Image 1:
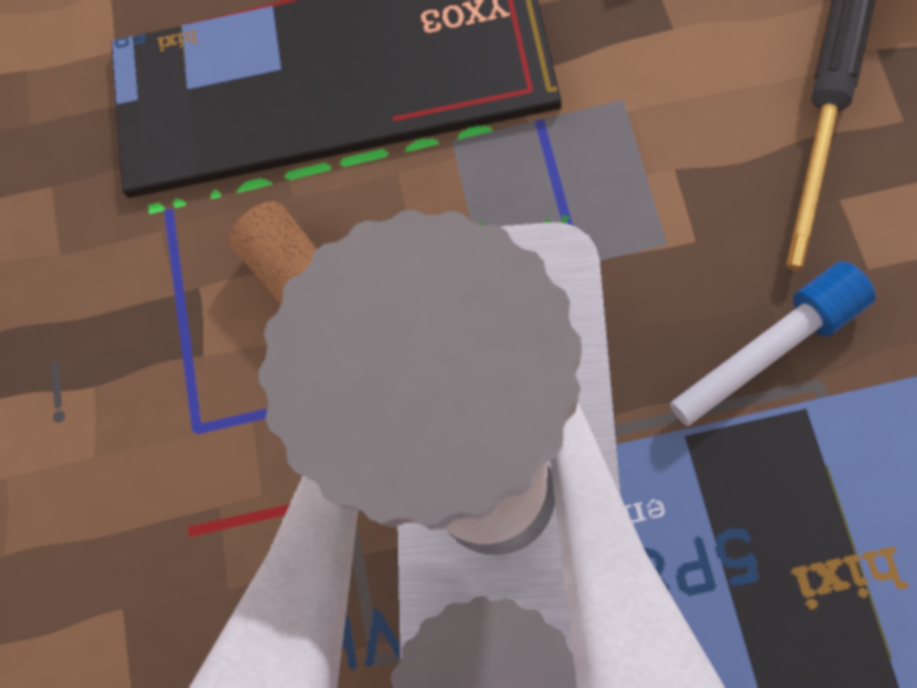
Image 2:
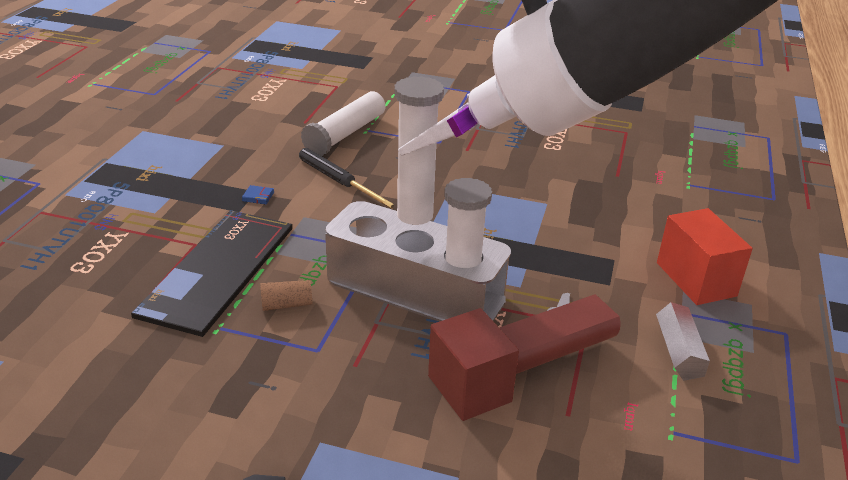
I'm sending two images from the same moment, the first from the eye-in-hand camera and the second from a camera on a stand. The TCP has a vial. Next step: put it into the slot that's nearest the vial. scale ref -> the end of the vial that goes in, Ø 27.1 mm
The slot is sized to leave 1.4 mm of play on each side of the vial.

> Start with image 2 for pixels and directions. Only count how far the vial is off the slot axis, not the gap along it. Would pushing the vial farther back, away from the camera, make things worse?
No
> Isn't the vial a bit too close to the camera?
Yes
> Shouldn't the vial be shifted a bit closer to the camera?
No
